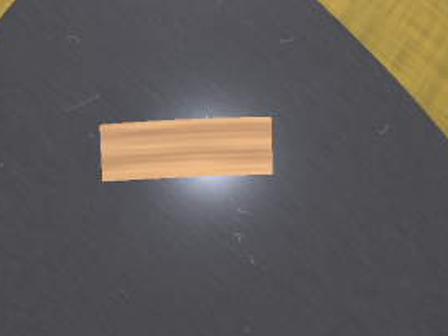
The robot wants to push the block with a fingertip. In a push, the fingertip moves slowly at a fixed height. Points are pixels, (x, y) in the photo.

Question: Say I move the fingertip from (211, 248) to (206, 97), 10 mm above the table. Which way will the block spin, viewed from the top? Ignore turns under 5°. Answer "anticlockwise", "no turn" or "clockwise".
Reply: anticlockwise
